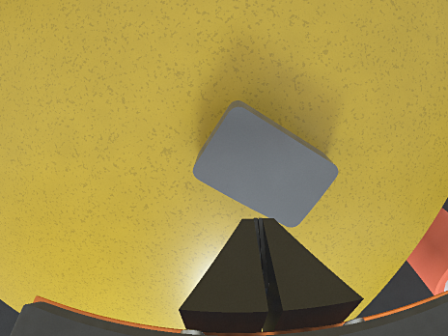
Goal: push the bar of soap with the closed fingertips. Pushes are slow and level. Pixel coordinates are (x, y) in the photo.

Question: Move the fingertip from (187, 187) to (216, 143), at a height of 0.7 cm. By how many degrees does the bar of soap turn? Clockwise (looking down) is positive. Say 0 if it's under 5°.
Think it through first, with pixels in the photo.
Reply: In the photo, it goes mostly up.
The center of mass is at (265, 166).
The push's line passes left of the center of mass.
Pushing up, left of the center of mass, turns it clockwise.
Answer: 28
